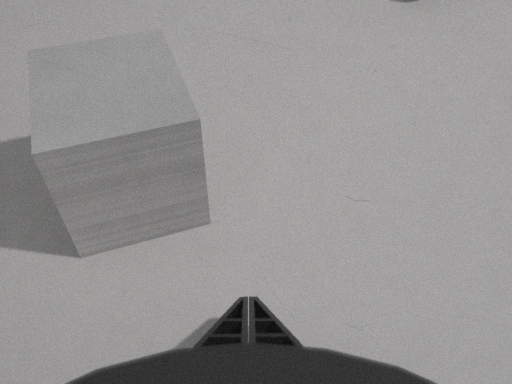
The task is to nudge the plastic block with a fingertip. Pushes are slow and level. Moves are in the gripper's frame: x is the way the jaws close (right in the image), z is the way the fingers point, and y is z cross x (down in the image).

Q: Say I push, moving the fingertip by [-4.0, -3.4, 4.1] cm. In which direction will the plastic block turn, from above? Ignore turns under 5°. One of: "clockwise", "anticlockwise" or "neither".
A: neither

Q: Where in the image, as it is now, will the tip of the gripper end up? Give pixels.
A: [149, 190]

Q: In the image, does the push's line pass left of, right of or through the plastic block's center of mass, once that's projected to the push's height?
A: Through it
